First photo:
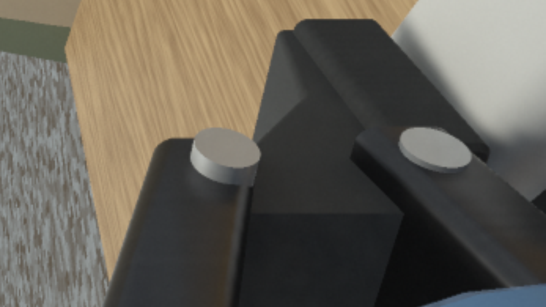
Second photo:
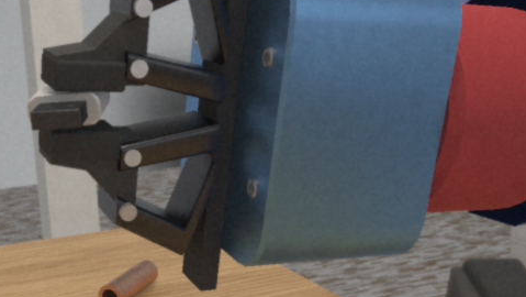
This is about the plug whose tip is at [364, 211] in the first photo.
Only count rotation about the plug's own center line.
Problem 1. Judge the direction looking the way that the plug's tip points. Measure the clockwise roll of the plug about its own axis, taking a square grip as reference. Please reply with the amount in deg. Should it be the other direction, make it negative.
9
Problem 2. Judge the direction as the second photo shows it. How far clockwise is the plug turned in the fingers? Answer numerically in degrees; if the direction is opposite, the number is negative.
-9
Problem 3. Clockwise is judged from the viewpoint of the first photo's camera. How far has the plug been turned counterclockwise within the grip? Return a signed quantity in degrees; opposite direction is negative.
-9
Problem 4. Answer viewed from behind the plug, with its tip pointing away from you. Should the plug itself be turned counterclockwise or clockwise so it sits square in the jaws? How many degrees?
Counterclockwise, 9 deg
